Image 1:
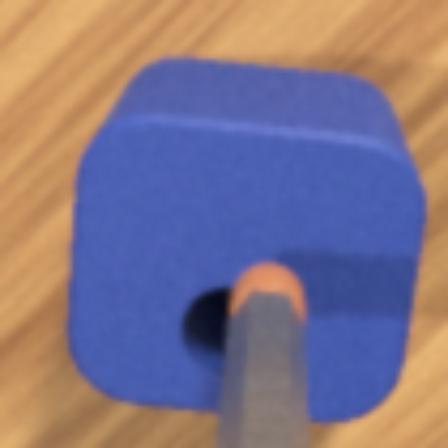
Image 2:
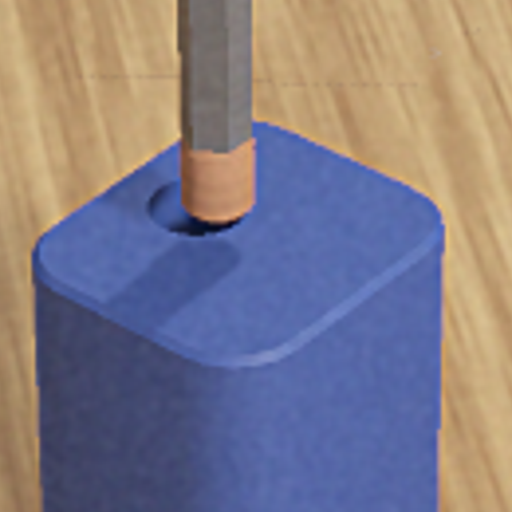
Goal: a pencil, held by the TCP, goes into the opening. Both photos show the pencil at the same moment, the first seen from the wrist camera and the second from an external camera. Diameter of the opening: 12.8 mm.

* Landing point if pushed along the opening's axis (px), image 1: (268, 282)
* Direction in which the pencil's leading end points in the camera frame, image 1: [0.02, -0.38, 0.93]
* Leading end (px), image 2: (217, 205)
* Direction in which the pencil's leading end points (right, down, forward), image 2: [0.06, 0.83, 0.55]
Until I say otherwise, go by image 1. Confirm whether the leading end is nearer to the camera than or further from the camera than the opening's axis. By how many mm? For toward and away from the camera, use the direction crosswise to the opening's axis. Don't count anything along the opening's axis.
Nearer, 7.3 mm
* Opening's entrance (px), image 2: (197, 206)
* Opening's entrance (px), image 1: (228, 331)
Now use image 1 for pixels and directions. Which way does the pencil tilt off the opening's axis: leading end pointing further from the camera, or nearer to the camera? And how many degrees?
0 degrees
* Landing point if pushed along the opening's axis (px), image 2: (217, 244)
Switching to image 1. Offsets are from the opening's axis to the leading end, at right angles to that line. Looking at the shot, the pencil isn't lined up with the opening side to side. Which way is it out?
Right
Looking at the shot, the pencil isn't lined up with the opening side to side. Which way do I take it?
Left
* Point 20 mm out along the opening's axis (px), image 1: (222, 383)
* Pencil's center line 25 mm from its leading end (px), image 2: (214, 40)
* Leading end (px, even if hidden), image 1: (267, 296)
